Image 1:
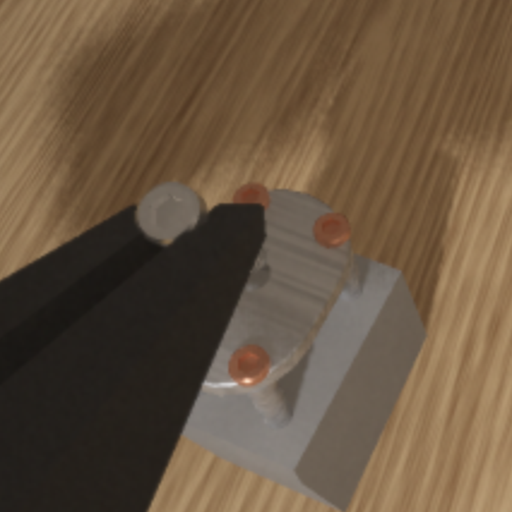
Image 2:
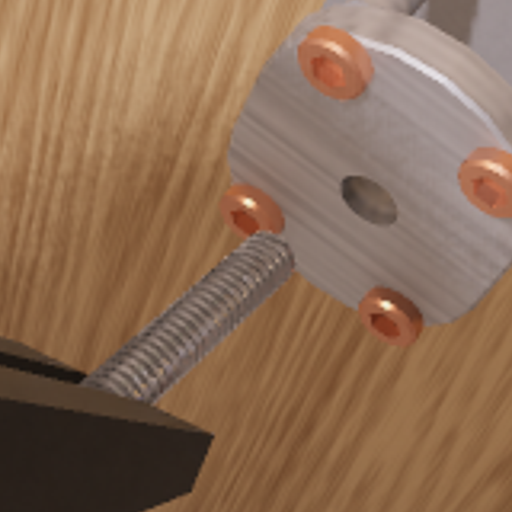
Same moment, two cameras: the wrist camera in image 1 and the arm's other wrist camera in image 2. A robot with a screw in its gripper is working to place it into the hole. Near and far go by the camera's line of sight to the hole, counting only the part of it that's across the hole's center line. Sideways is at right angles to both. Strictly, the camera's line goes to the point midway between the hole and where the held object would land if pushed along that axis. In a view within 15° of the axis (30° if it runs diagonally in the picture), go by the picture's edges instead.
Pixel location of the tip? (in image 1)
[253, 257]
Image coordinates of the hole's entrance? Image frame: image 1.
[253, 274]
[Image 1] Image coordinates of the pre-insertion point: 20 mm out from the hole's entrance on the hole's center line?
[224, 214]
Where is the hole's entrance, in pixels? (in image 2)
[369, 200]
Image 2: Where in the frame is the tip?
[271, 255]
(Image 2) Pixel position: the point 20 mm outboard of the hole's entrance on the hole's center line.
[246, 361]
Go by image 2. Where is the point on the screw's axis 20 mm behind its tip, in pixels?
[141, 372]
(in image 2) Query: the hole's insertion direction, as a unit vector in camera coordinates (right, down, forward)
[0.52, -0.72, 0.46]
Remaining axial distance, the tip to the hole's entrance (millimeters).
11.2 mm
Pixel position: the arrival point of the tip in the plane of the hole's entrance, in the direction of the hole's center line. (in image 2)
[339, 168]
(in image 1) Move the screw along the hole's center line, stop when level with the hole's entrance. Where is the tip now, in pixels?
[268, 288]
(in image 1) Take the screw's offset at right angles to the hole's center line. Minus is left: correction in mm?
-1.2 mm
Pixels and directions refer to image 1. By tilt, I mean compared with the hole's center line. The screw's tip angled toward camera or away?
away
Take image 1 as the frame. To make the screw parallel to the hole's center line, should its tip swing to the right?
No
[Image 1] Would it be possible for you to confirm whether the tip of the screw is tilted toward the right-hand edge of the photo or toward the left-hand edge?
It is tilted toward the right-hand edge.
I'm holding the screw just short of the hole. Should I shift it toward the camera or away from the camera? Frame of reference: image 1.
I should shift it away from the camera.
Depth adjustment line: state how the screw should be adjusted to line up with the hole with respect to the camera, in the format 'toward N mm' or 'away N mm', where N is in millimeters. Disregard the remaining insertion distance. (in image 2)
away 1.1 mm
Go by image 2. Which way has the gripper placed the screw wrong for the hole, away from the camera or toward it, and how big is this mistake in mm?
Toward the camera, 1.1 mm.
